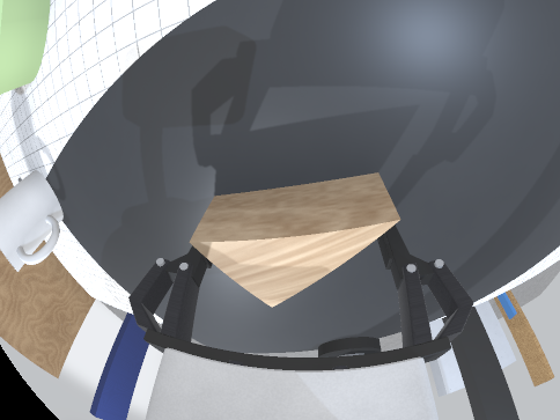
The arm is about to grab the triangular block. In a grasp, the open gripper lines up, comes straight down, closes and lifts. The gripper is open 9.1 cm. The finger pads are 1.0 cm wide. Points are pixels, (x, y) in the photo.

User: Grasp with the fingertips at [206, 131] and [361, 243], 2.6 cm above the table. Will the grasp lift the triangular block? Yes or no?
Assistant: Yes
